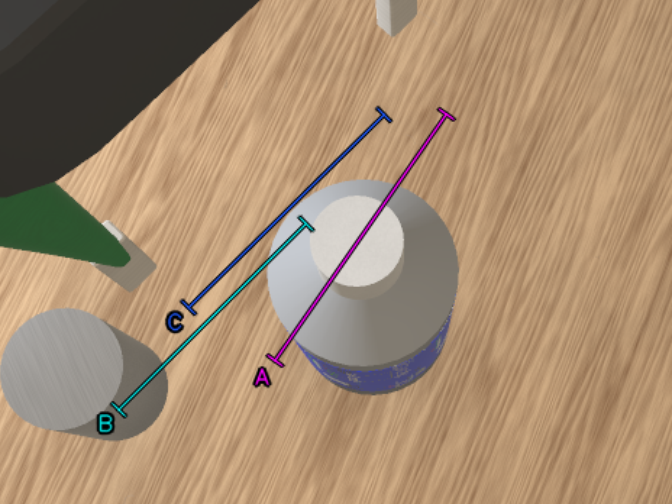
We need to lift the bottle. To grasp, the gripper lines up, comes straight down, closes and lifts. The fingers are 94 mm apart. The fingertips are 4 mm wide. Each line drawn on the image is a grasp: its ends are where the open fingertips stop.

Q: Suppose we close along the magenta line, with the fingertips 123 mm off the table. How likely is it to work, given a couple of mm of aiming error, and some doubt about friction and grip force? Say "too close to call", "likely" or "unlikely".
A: likely
